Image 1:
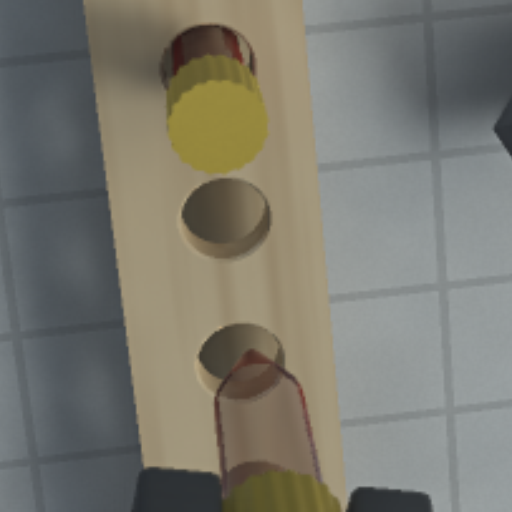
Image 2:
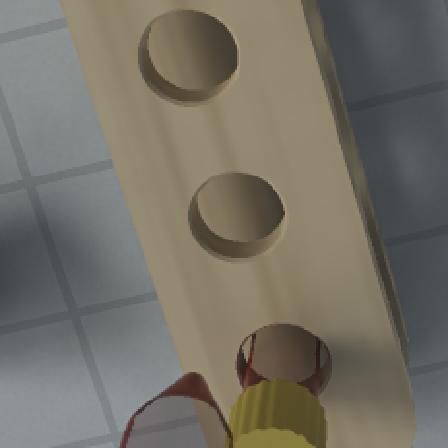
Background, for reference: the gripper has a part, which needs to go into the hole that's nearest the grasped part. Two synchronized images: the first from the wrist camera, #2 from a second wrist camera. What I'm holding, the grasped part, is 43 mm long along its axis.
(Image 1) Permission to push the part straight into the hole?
Yes. It's lined up and straight, so push it straight in.
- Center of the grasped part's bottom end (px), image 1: [252, 358]
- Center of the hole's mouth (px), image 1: [224, 220]
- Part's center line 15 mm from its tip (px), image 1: [263, 428]
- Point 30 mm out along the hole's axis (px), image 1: [239, 318]
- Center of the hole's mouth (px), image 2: [238, 217]
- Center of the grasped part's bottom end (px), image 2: [192, 383]
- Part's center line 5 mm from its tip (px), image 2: [186, 412]
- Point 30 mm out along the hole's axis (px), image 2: [211, 328]
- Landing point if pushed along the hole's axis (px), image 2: [233, 219]
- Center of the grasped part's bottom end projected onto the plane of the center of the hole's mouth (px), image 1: [229, 218]
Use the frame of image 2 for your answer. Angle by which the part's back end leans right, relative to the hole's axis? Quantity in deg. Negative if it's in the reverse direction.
0
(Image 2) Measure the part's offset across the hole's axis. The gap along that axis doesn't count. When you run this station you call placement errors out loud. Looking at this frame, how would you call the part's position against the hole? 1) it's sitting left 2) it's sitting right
1
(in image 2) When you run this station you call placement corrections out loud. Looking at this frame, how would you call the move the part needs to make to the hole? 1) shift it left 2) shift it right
2
